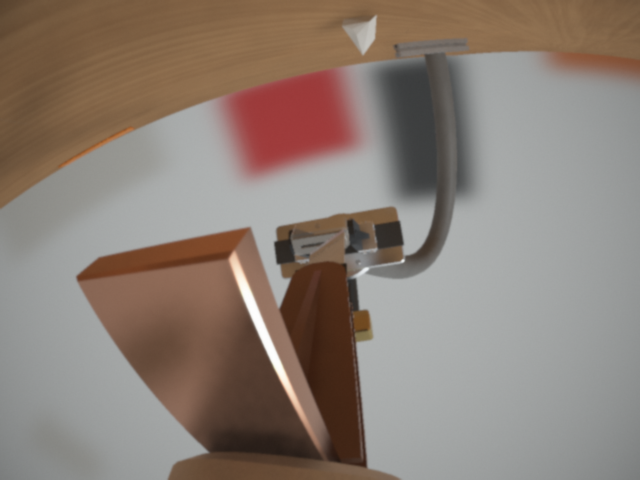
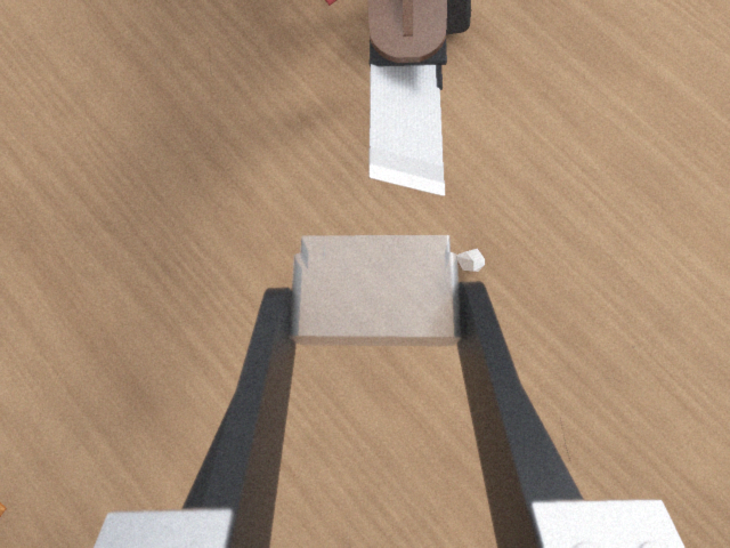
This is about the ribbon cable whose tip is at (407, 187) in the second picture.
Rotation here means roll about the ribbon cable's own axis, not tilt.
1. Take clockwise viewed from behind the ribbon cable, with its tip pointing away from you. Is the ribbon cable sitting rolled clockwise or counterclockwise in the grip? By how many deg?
28° counterclockwise
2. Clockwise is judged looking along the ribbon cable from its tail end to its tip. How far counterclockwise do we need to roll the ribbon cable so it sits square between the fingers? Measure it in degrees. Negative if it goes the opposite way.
-28
